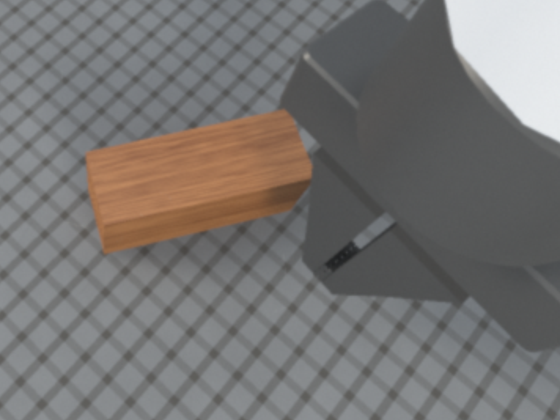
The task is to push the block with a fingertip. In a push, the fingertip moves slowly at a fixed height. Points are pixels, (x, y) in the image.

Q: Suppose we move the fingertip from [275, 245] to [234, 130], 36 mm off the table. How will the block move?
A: It slides, and turns counterclockwise by about 45° (seen from above).
